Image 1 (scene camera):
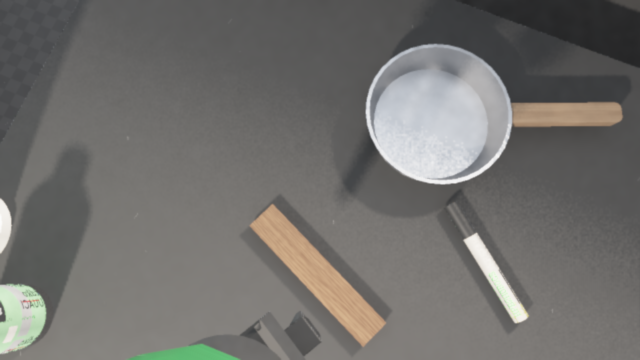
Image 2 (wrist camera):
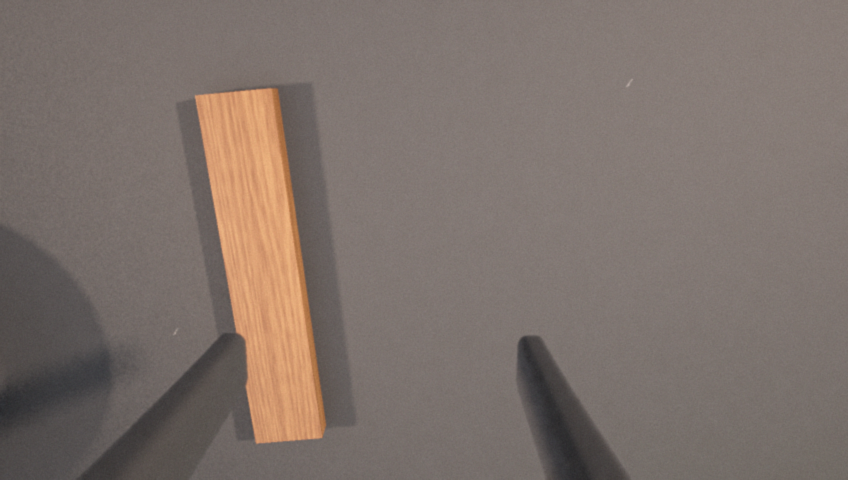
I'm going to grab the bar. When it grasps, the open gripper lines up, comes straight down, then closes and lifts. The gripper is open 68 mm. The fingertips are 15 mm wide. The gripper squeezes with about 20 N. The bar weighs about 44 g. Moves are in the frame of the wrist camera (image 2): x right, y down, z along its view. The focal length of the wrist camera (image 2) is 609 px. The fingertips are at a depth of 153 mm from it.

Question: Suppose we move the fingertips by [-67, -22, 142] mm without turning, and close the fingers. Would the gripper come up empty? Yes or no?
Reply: No

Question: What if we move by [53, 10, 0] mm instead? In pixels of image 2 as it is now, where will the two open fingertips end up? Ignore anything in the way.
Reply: [455, 399] and [725, 401]

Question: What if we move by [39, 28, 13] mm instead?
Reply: [402, 451] and [651, 453]
